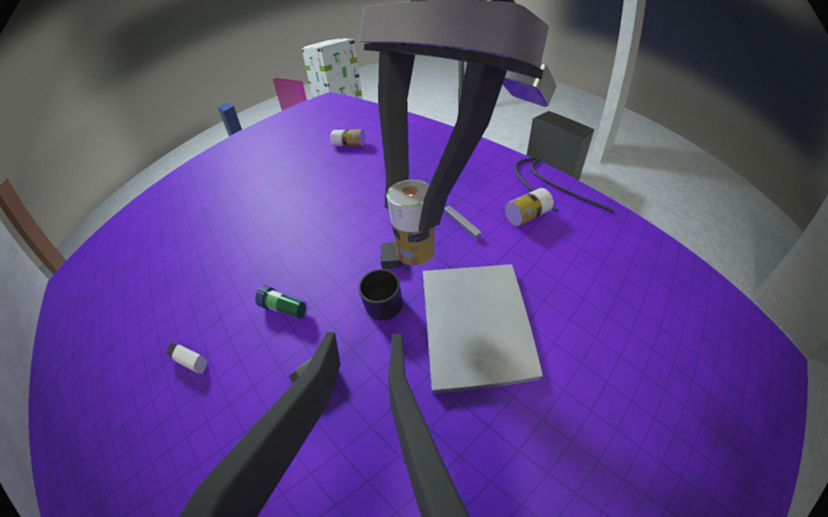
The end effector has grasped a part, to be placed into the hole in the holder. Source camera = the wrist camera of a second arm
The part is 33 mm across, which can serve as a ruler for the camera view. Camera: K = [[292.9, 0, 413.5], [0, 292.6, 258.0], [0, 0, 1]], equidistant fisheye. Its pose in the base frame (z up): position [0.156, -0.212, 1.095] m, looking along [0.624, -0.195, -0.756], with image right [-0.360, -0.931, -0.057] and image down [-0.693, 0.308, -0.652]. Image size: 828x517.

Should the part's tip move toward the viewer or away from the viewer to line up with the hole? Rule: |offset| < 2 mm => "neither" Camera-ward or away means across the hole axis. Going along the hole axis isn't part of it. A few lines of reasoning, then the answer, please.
Tip at (415, 250), hole at (378, 285)
Gap along the axis ≈ 34.7 mm
Pushed straight in, it lands at (417, 275)
Its miss has a component of 2.9 px away from the viewer
Scale that way ≈ 0.86 px/mm
Offset = 2.9 / 0.86 = 3.4 mm
Answer: Toward

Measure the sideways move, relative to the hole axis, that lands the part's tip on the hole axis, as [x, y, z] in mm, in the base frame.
[4.2, 37.4, 0.0]

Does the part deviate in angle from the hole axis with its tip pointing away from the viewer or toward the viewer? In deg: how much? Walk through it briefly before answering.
Tip at (415, 250)
50 mm back along its center line: (411, 204)
If it were straight, that would be at (412, 204)
The difference has a component of 0.9 px away from the viewer
At about 0.86 px/mm, that's 0.9 / 0.86 = 1.0 mm
Its tail end leans asin(1.0 / 50) = 1° that way, so its tip points toward the viewer
Answer: Toward, 1°

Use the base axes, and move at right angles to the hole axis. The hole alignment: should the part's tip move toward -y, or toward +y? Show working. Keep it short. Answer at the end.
Move to the right ≈ -37.4 mm, along [-0.20, -0.98, 0.00]
Move away from the viewer ≈ -3.4 mm, along [0.98, -0.20, 0.00]
y: -37.4 × -0.98 + -3.4 × -0.2 = 37.3 mm
Answer: +y

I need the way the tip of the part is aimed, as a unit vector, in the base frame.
[-0.02, -0.01, -1.00]

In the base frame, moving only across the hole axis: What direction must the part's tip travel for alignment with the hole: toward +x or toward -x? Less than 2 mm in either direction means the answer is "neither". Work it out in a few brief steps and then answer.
Move to the right ≈ -37.4 mm, along [-0.20, -0.98, 0.00]
Move away from the viewer ≈ -3.4 mm, along [0.98, -0.20, 0.00]
x: -37.4 × -0.2 + -3.4 × 0.98 = 4.1 mm
Answer: +x

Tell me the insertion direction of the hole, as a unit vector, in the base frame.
[0.00, 0.00, -1.00]
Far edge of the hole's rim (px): (377, 270)
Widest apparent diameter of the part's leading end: 39 px
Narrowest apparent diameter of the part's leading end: 28 px
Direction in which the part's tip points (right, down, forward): [0.07, 0.66, 0.74]
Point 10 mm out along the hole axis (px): (377, 278)
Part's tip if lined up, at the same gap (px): (372, 261)
